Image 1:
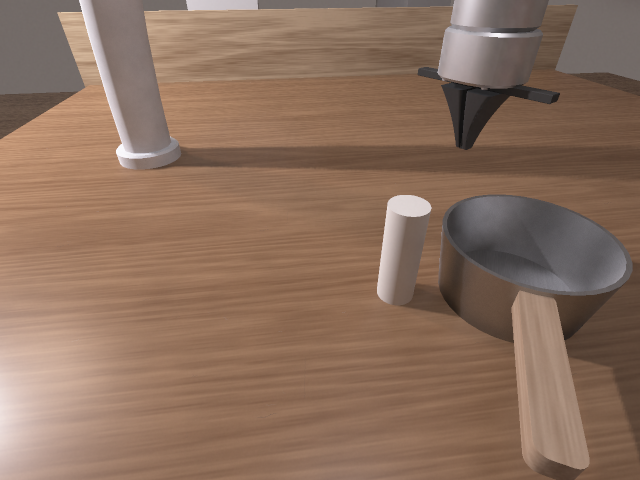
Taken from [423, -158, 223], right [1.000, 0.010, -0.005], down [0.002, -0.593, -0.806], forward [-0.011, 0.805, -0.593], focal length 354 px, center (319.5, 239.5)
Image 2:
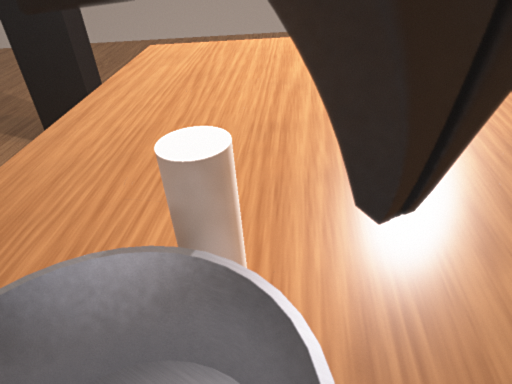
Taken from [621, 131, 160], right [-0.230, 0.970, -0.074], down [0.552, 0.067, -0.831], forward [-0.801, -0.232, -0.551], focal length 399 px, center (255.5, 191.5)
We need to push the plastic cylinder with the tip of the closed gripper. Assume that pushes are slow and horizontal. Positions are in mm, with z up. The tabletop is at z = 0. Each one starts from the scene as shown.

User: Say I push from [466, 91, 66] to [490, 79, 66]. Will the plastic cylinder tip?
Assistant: Yes.

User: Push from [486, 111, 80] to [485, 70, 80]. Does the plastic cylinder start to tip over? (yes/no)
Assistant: yes
